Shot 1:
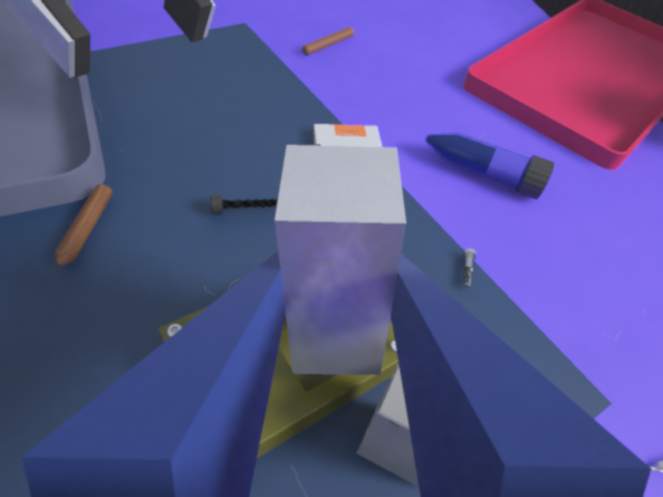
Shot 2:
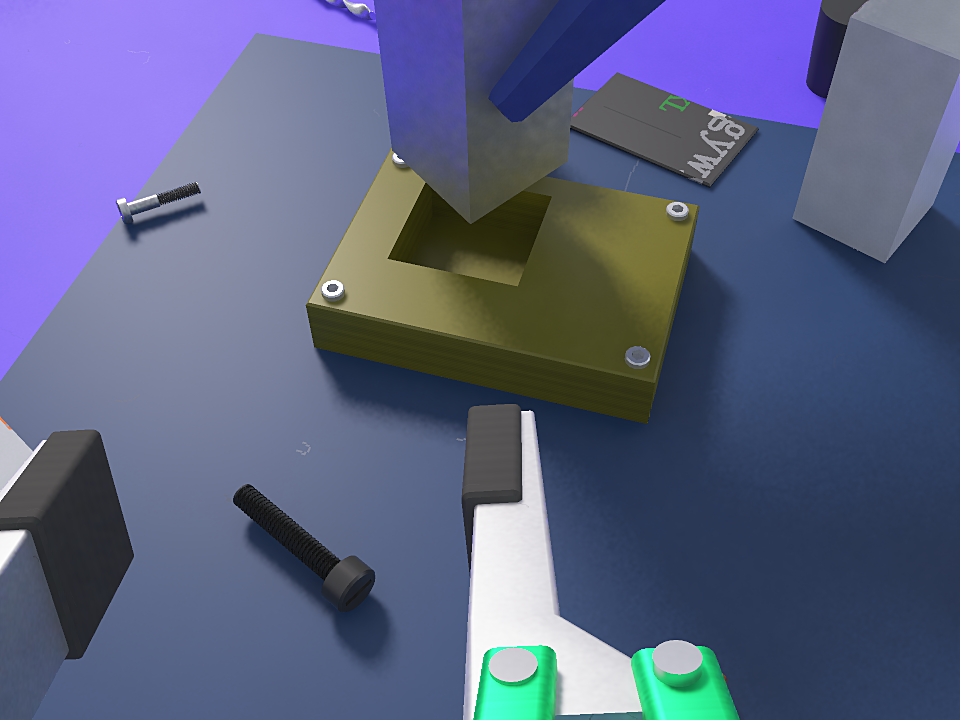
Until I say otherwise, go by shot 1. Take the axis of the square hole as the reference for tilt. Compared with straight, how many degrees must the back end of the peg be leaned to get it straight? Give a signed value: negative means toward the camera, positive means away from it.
-4°
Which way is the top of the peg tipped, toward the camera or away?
away
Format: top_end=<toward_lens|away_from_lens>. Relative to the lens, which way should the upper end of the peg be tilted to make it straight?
top_end=toward_lens
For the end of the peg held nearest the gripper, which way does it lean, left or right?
left
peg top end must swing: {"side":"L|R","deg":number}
{"side":"R","deg":6}
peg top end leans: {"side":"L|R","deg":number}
{"side":"L","deg":6}
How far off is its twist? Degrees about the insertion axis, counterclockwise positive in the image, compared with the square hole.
-34
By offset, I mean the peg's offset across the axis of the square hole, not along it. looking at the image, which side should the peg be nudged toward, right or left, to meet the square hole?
left
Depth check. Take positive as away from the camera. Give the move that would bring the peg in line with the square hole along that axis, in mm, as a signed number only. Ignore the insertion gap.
+7
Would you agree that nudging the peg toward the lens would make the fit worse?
Yes
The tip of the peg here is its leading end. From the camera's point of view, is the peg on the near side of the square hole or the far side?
The near side.
